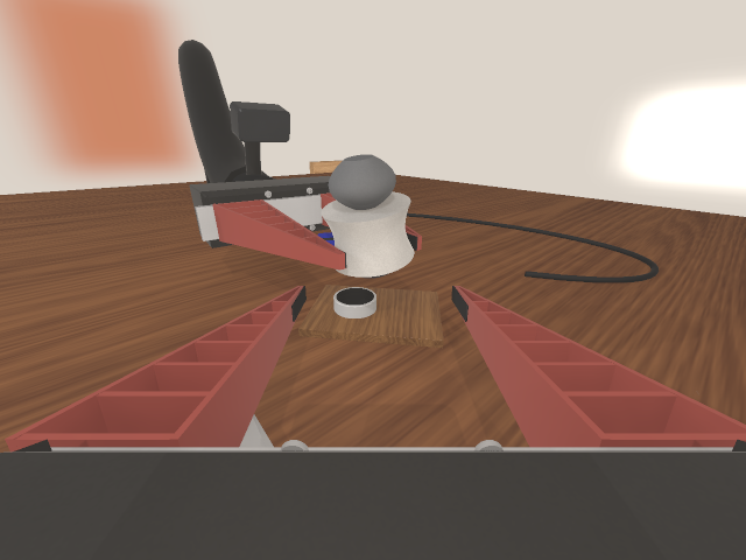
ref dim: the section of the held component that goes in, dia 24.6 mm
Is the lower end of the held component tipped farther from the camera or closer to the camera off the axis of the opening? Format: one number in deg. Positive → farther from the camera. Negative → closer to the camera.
7
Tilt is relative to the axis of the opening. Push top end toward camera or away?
away
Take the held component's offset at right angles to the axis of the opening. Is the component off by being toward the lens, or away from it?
Toward the lens, 20.1 mm.
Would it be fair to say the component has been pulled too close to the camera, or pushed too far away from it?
pulled
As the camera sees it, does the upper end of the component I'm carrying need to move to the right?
Yes
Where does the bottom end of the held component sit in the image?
[374, 267]
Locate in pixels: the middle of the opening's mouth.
[355, 296]
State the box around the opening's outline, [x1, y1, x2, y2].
[336, 287, 374, 305]
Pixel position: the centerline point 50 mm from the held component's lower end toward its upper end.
[361, 179]
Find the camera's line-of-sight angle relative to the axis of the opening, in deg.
63°
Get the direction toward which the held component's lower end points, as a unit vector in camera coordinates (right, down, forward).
[0.13, 0.85, 0.52]
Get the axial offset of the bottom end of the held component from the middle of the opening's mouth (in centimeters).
2.85 cm
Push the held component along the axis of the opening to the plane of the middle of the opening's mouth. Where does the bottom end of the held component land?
[373, 311]
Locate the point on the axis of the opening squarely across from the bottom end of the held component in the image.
[354, 255]
